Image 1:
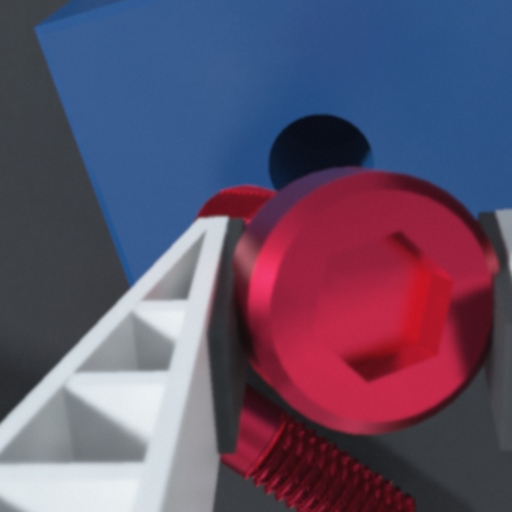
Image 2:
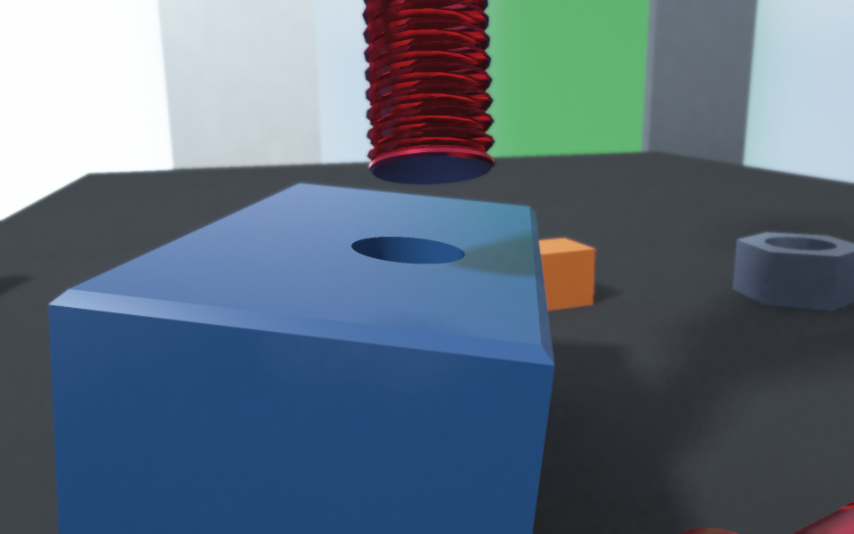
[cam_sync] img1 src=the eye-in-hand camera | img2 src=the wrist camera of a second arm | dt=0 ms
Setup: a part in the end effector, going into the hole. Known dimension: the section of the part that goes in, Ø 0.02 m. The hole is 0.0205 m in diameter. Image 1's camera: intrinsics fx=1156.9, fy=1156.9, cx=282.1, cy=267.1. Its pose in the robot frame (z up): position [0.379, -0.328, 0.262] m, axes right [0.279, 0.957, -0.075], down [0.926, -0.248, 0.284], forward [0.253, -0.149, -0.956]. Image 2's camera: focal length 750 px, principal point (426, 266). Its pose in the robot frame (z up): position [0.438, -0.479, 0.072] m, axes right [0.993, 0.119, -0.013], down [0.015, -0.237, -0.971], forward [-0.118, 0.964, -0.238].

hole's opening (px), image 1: (321, 165)
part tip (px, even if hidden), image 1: (242, 238)
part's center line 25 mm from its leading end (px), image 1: (273, 253)
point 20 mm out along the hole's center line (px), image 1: (319, 198)
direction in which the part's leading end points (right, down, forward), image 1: [-0.23, -0.12, 0.96]
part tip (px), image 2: (432, 171)
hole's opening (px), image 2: (408, 249)
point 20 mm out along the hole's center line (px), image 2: (417, 136)
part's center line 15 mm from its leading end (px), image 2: (428, 76)
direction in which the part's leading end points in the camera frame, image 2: [0.04, 0.99, -0.11]
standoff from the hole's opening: 16.3 mm
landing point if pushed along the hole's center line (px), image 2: (423, 274)
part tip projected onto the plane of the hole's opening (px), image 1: (249, 209)
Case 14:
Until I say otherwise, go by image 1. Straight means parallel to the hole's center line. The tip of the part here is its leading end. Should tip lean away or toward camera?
toward
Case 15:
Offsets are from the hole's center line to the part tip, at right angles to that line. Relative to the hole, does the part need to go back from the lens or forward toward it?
Forward toward the lens, 10.9 mm.
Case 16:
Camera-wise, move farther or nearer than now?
Nearer
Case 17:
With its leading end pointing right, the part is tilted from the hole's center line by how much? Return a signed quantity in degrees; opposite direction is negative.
-14
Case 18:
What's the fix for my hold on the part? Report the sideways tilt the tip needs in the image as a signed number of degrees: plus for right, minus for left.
14°
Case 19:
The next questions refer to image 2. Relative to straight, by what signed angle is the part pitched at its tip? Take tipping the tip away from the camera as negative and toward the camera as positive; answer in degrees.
+21°
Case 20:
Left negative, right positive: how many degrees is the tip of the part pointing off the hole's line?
7°
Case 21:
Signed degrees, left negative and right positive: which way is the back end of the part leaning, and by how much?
-7°
